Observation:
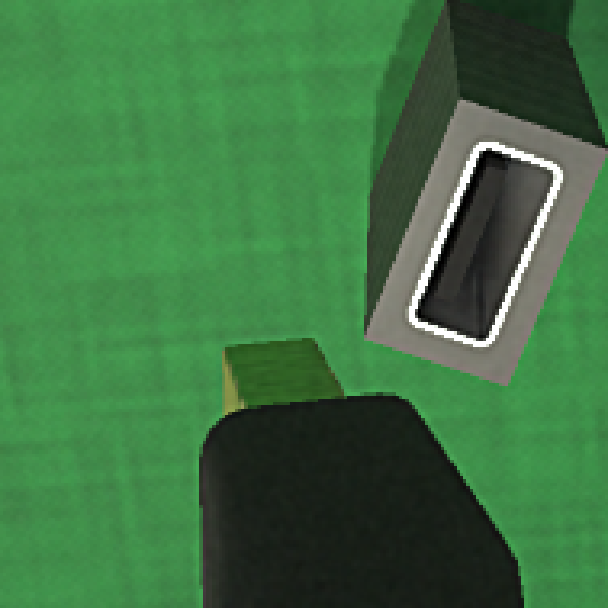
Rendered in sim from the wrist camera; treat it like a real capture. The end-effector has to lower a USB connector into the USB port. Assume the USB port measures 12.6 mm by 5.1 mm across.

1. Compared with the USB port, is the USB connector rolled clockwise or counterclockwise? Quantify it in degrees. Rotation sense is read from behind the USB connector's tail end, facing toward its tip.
counterclockwise, 20 degrees
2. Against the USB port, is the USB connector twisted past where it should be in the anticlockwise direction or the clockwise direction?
anticlockwise
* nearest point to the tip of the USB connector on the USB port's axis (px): (514, 470)
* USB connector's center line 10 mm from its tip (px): (307, 569)
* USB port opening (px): (484, 245)
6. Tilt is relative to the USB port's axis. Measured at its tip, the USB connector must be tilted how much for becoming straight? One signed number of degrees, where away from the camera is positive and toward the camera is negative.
-15°
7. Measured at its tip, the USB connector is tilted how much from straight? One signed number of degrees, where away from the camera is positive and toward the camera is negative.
+15°
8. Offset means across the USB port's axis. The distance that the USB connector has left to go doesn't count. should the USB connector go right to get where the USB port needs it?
yes
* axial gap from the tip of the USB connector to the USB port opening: 21.3 mm
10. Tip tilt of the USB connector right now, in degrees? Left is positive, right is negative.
+13°
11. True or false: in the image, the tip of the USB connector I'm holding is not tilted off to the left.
False
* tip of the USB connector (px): (272, 469)
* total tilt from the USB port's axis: 20 degrees
